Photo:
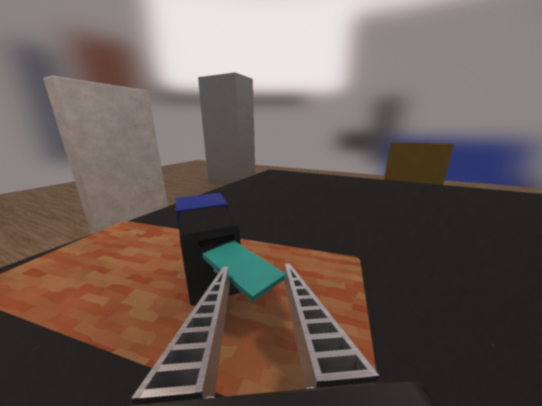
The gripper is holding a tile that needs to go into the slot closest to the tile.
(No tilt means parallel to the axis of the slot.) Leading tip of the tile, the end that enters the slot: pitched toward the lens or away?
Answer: Toward the lens
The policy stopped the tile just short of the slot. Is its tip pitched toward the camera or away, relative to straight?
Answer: Its tip is pitched toward the camera.
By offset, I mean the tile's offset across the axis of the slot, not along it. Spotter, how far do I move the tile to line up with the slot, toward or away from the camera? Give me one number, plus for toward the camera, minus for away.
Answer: +5.0 mm
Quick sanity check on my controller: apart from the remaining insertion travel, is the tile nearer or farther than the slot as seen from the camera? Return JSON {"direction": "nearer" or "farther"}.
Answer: {"direction": "farther"}
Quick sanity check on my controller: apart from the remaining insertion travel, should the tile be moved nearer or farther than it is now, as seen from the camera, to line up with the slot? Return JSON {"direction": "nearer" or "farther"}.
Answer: {"direction": "nearer"}
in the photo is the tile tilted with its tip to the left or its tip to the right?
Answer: left
